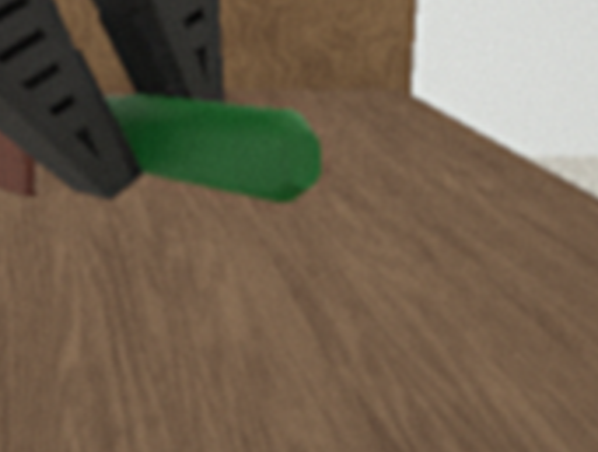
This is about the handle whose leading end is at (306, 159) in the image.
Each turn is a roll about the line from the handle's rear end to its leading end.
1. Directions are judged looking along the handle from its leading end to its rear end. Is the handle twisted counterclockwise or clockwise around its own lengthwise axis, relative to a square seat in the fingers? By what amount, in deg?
27 degrees clockwise
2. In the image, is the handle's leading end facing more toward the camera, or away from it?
toward
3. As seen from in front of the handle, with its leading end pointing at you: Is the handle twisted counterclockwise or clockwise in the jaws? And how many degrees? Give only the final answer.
27 degrees clockwise
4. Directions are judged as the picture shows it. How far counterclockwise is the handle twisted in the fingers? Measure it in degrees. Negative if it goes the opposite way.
-27
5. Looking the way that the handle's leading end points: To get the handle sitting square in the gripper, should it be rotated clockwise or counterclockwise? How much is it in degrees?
27 degrees clockwise
